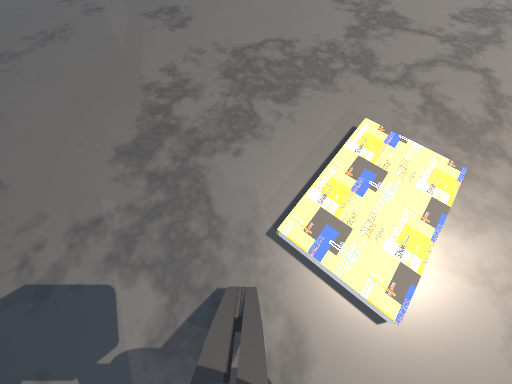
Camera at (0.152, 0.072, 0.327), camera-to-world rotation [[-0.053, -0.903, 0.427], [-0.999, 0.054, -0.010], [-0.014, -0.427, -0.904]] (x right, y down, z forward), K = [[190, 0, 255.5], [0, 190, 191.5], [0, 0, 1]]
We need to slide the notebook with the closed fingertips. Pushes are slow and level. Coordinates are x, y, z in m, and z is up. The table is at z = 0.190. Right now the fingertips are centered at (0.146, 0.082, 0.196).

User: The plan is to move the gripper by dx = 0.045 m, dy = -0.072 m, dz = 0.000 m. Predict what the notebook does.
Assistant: It slides along with almost no turn.

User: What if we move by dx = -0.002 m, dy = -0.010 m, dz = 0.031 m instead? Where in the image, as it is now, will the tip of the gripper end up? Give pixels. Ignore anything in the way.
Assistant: (259, 300)

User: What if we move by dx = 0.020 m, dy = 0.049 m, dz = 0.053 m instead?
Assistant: (107, 251)

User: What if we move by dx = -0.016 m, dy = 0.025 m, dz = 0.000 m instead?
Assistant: (198, 328)
